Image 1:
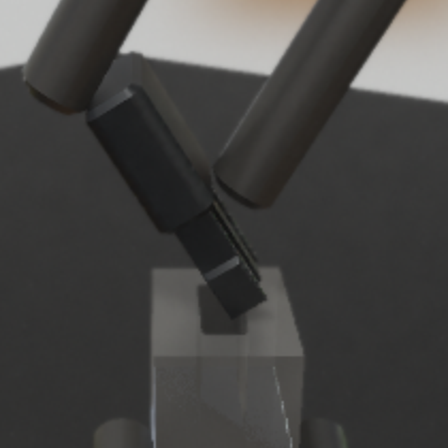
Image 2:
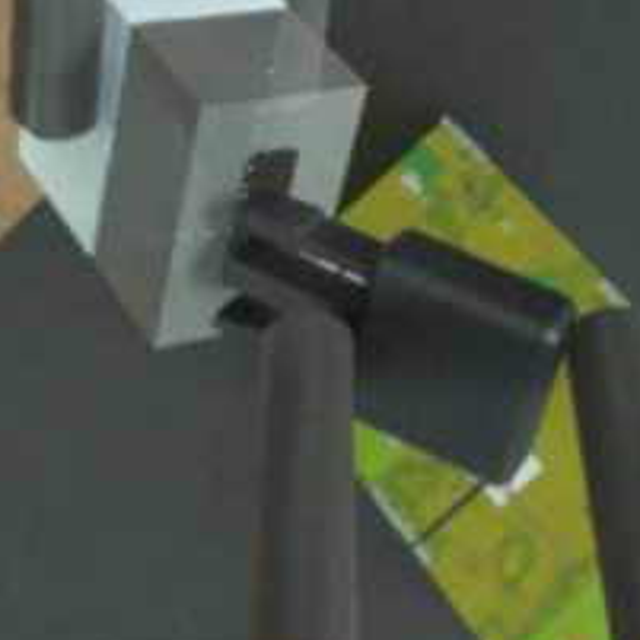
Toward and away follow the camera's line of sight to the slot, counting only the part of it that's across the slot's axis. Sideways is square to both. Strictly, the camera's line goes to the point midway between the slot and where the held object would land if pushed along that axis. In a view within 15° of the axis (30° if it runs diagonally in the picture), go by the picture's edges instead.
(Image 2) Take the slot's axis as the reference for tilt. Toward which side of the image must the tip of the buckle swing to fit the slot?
Right

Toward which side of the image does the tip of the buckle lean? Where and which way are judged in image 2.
Left

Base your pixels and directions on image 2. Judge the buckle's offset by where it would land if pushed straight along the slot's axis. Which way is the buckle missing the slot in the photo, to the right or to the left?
It's missing it to the left.

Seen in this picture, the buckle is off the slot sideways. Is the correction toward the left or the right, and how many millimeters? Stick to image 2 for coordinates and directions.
Toward the right, 4.6 mm

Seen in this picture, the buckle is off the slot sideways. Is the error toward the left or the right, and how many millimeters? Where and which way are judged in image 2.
Toward the left, 4.6 mm

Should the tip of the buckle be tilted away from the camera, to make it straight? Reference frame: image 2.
Yes

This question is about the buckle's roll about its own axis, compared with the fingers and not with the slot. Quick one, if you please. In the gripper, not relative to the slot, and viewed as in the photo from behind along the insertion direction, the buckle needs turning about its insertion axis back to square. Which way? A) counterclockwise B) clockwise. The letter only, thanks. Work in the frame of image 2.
A

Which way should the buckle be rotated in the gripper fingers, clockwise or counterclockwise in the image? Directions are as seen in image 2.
Counterclockwise
